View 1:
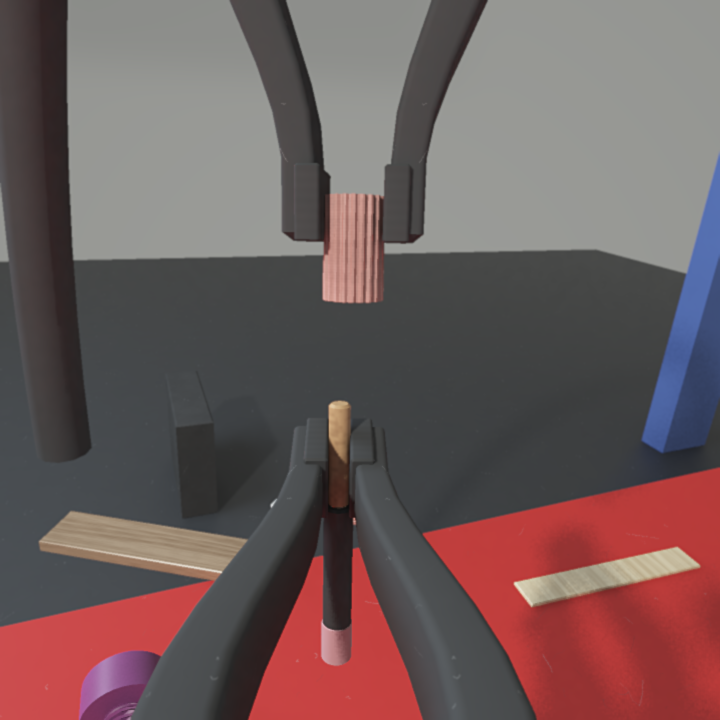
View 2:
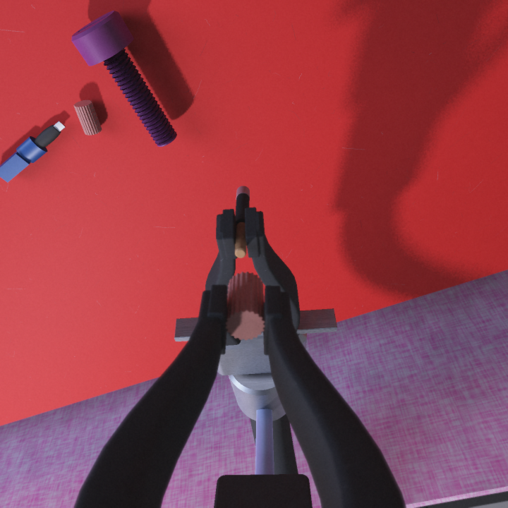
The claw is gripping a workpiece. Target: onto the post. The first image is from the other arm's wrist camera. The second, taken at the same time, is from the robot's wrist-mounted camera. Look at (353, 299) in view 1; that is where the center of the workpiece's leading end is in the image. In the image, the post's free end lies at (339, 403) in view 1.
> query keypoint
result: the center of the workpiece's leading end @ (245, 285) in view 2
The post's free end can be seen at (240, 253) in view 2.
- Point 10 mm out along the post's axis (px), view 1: (340, 364)
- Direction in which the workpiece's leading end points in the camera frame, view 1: [-0.02, 0.98, 0.20]
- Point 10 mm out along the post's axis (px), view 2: (240, 265)
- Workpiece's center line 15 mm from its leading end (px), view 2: (245, 309)
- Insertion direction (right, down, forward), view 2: [-0.01, -0.54, 0.84]
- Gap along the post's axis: 26 mm
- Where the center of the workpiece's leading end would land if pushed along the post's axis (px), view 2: (246, 252)
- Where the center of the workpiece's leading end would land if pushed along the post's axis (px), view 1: (351, 403)

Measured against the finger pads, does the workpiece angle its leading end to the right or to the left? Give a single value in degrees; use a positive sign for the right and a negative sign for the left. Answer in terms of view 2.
0
